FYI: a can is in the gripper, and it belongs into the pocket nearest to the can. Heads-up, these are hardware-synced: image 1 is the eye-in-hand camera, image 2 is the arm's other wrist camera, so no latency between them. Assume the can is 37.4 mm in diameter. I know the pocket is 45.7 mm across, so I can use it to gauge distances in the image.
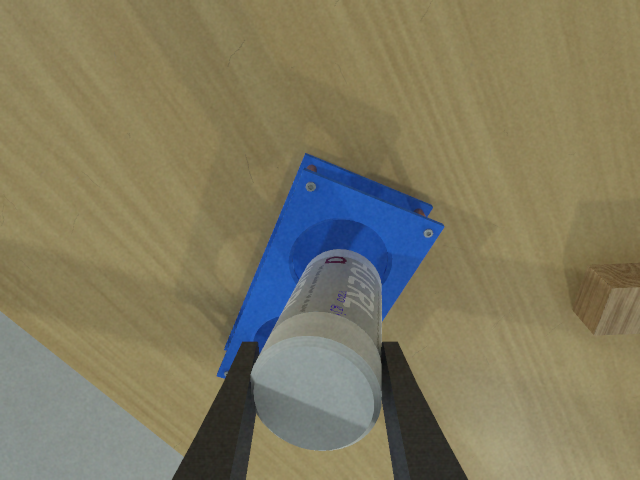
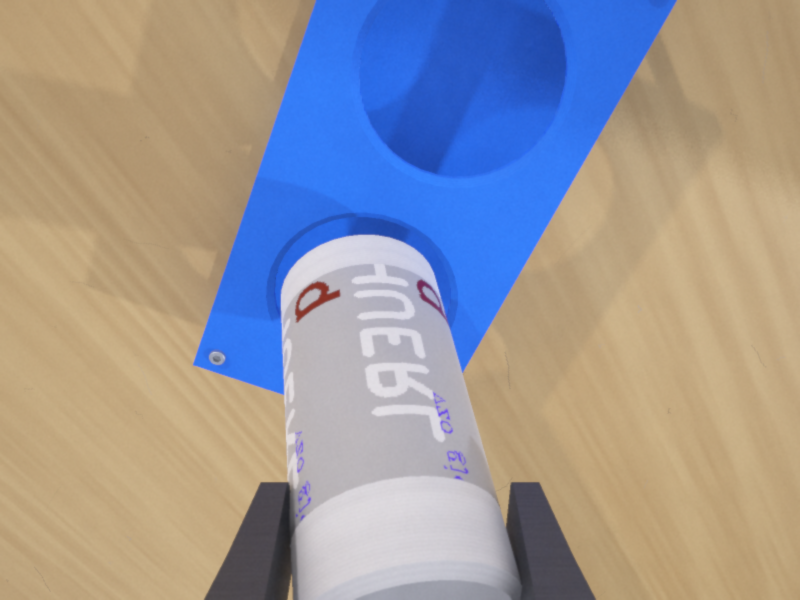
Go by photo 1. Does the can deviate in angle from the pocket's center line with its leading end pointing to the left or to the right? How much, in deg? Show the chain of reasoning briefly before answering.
Leading end at [341, 285]
50 mm back along its center line: [327, 341]
If it were straight, that would be at [347, 369]
The difference has a component of 18.0 px to the left
At about 2.83 px/mm, that's 18.0 / 2.83 = 6.4 mm
Its rear end leans asin(6.4 / 50) = 7° that way, so its leading end points to the right
So: 7 degrees right
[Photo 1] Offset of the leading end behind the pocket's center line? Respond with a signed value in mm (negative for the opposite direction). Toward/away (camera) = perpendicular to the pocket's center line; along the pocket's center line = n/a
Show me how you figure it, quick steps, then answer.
Photo 1: leading end at [341, 285], pocket at [340, 263]
Photo 2: leading end at [358, 291], pocket at [362, 301]
Let g be the gap along the axis, d the offset away from photo 1's camera, and s the offset to the right in photo 1
s ≈ -0.4 mm
In photo 1 it looks 10.3 mm out along the axis: 0.55 g + 0.83 d = 10.3
In photo 2 it looks -2.4 mm out along the axis: 0.5 g - 0.85 d + 0.17 s = -2.4
Solving: g = 7.7 mm, d = 7.3 mm
So: +7.3
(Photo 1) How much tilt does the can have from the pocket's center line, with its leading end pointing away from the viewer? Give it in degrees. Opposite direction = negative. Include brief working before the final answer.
If it were straight, the can would be seen about 37° from end-on
It's seen about 23° from end-on
Its rear end leans 37 - 23 = 14° toward the viewer, so its leading end points away from the viewer
So: +14
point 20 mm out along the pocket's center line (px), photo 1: [342, 289]
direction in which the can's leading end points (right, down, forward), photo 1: [0.15, -0.28, 0.95]
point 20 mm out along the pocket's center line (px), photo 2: [358, 344]
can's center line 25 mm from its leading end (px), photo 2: [371, 368]
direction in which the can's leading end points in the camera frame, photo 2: [-0.15, -0.68, 0.72]
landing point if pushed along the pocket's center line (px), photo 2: [360, 276]
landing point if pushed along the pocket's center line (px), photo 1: [340, 276]
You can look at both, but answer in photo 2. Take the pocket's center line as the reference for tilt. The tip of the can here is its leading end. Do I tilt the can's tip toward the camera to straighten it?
No.
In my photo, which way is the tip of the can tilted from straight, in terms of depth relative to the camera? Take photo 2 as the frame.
Toward the camera
